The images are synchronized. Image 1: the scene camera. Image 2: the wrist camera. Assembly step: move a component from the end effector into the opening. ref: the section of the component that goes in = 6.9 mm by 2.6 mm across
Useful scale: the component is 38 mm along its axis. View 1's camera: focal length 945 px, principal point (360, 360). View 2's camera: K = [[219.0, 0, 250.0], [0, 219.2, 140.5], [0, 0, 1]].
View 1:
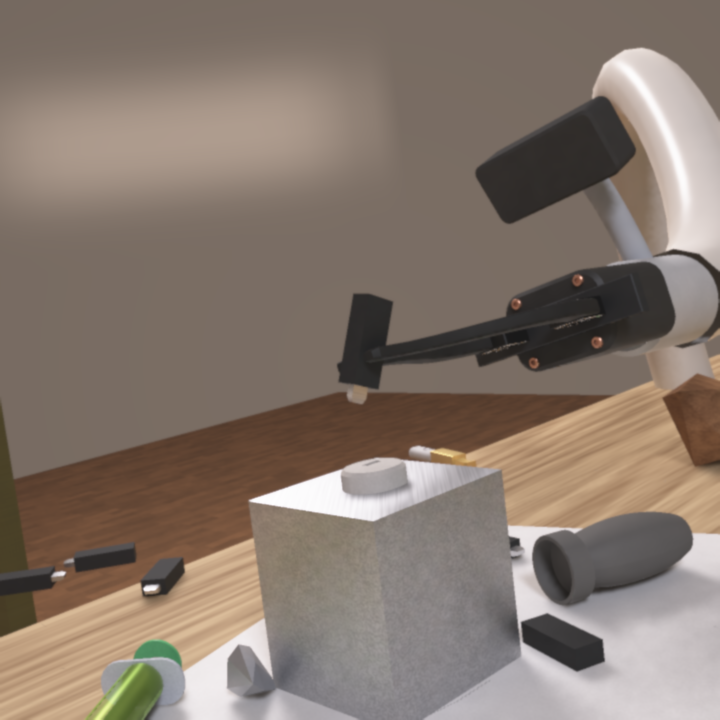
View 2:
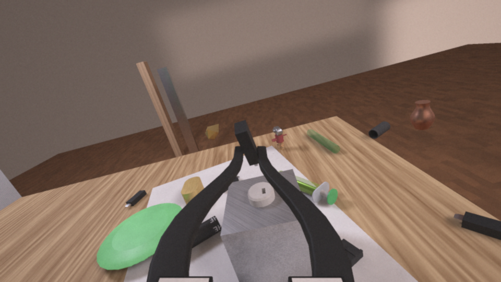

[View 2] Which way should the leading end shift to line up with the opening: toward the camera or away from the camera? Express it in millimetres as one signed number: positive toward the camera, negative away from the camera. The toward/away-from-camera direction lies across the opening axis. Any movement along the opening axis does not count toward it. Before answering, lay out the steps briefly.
View 2: leading end at (256, 163), opening at (263, 190)
View 1: leading end at (355, 402), opening at (371, 463)
Let g be the gap along the axis, d the offset away from view 2's camera, and s the offset to the right in view 2
s ≈ 0.4 mm
In view 2 it looks 21.0 mm out along the axis: 0.82 g + 0.57 d = 21.0
In view 1 it looks 21.4 mm out along the axis: 0.98 g - 0.17 d + 0.14 s = 21.4
Solving: g = 22.5 mm, d = 4.4 mm
So: 4.4

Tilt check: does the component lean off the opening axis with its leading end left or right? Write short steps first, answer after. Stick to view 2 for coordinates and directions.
Leading end at (256, 163)
30 mm back along its center line: (243, 135)
If it were straight, that would be at (246, 127)
The difference has a component of 4.2 px left
At about 1.44 px/mm, that's 4.2 / 1.44 = 2.9 mm
Its top leans asin(2.9 / 30) = 6° that way, so its leading end points right
So: right

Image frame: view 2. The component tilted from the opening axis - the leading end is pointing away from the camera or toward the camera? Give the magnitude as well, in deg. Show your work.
If it were straight, the component would be seen about 63° from end-on
It's seen about 44° from end-on
Its top leans 63 - 44 = 19° toward the camera, so its leading end points away from the camera
So: away, 19 deg
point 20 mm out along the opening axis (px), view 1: (365, 407)
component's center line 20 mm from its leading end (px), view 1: (365, 346)
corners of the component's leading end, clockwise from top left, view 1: (348, 401), (352, 402), (362, 404), (358, 403)
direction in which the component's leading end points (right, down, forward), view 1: [-0.17, 0.98, -0.08]
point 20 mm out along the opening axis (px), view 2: (257, 169)
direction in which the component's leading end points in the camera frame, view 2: [0.30, 0.70, 0.65]
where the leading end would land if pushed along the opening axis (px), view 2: (263, 187)
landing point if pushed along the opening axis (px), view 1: (363, 466)

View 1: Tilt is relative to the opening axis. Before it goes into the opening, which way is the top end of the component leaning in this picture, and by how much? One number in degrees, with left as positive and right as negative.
-17°

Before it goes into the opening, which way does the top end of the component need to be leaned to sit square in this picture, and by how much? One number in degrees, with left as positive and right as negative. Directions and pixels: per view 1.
17°

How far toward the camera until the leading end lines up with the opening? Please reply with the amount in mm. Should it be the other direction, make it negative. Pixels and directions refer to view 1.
-3.0

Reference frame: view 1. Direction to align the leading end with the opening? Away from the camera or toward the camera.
away
